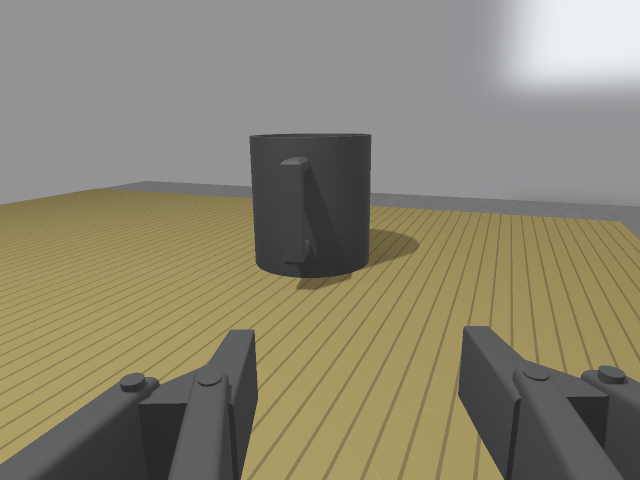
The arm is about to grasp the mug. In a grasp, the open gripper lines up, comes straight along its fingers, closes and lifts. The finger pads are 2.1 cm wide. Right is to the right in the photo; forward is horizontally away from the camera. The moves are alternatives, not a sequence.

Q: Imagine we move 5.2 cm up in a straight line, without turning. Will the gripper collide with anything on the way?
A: No.

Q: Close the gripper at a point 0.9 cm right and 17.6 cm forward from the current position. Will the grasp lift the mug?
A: No

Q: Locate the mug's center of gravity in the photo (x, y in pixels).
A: (310, 210)

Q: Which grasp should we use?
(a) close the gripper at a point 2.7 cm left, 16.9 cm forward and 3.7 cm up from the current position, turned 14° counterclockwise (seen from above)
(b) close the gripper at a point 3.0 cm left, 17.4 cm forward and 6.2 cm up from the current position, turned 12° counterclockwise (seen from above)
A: (a)

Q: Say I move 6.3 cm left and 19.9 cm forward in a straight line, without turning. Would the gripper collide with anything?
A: Yes.

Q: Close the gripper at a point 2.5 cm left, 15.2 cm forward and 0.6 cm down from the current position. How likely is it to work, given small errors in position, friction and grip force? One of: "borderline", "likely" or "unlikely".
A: borderline
